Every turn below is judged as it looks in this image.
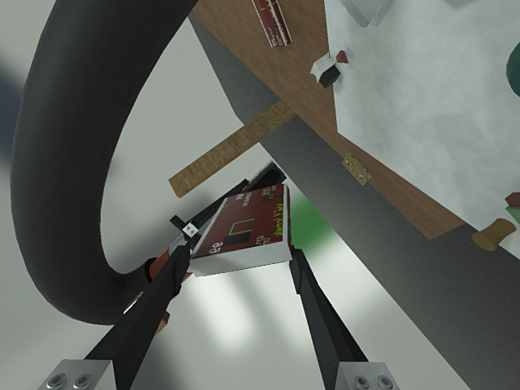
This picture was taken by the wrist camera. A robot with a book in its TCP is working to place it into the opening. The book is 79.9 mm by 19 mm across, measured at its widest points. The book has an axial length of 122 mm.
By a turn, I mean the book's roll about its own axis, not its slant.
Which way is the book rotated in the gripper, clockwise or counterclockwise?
counterclockwise
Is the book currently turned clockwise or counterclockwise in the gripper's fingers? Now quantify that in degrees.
counterclockwise, 20 deg
